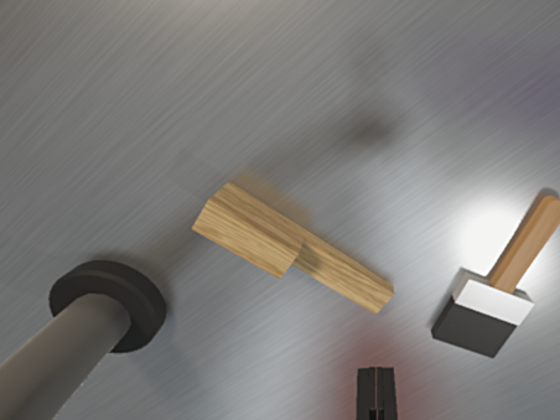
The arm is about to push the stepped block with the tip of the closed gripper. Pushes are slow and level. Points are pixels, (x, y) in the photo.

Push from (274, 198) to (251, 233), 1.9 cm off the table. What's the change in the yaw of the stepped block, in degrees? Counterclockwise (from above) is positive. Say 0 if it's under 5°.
20
